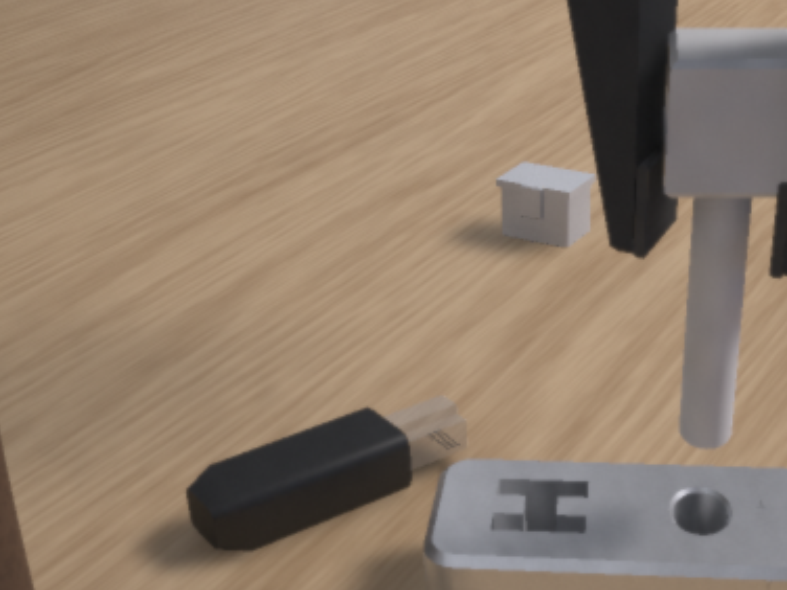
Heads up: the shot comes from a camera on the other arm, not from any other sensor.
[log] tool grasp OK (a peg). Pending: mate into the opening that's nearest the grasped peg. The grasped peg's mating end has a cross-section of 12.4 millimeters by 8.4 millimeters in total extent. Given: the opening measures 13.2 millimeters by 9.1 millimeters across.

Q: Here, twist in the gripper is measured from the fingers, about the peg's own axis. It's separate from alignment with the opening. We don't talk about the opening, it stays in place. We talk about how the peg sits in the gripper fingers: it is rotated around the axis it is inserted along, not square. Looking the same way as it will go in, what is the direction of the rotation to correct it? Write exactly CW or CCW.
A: CW
